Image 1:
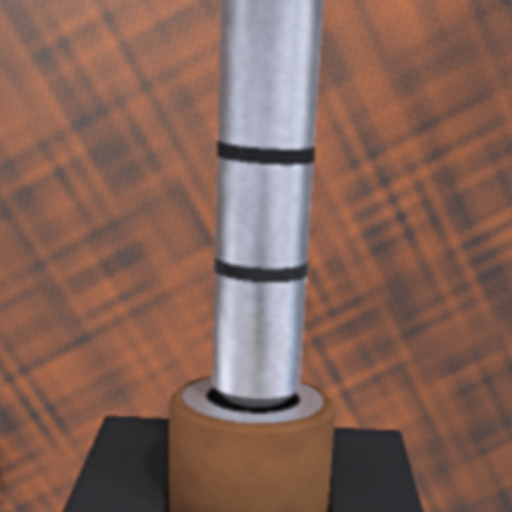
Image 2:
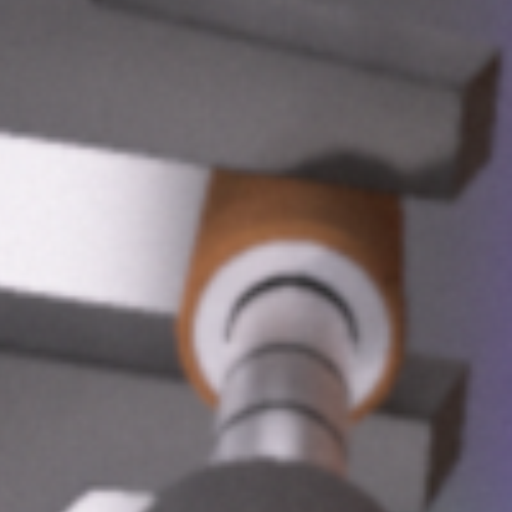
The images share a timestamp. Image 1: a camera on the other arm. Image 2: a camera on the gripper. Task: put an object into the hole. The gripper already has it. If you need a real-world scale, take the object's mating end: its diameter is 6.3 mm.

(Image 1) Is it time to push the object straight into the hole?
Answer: Yes. It's lined up and straight, so push it straight in.
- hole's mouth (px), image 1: [253, 397]
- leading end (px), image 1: [255, 395]
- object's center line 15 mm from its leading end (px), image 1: [264, 181]
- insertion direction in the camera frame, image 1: [-0.07, 0.91, 0.40]
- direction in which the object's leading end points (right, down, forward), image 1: [-0.07, 0.91, 0.40]
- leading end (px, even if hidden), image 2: [291, 340]
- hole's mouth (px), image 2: [291, 336]
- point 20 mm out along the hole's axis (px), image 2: [277, 493]
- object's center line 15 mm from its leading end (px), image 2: [280, 453]
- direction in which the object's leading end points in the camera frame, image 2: [0.02, -0.51, 0.86]
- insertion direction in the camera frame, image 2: [0.02, -0.51, 0.86]
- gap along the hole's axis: 0.2 mm
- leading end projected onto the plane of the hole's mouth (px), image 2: [291, 339]
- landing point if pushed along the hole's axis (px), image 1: [255, 397]
